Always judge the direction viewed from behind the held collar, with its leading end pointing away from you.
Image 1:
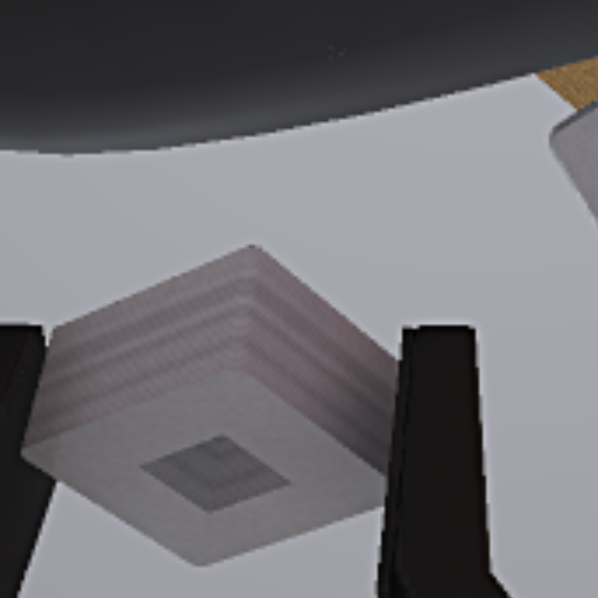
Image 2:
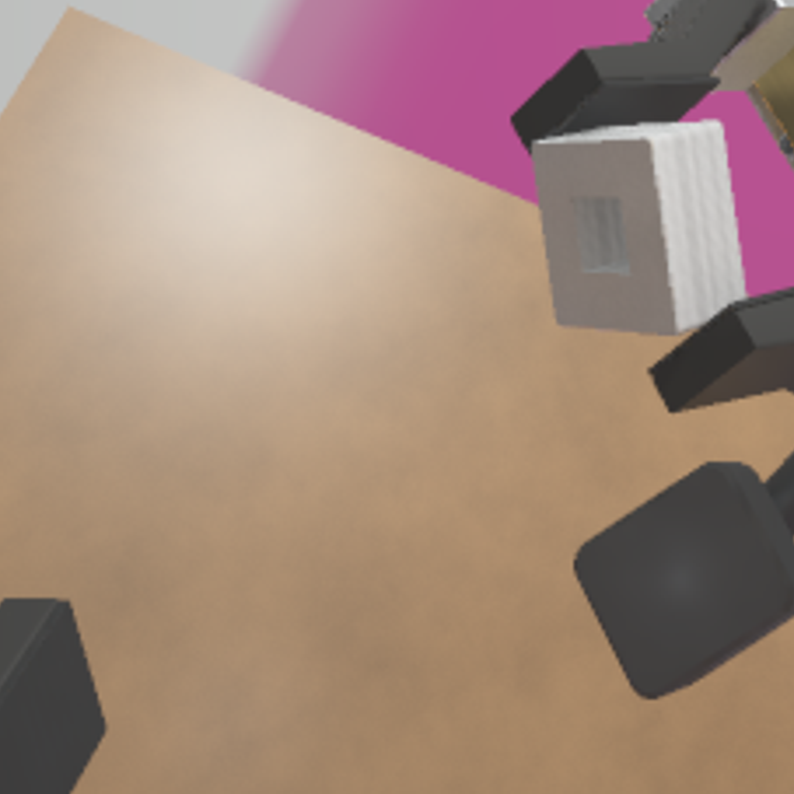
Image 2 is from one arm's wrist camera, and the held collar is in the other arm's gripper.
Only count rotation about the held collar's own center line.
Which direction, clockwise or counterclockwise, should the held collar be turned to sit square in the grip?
clockwise

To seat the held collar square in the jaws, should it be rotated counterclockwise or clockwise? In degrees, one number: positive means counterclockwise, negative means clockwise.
-32

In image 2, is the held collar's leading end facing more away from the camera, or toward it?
toward
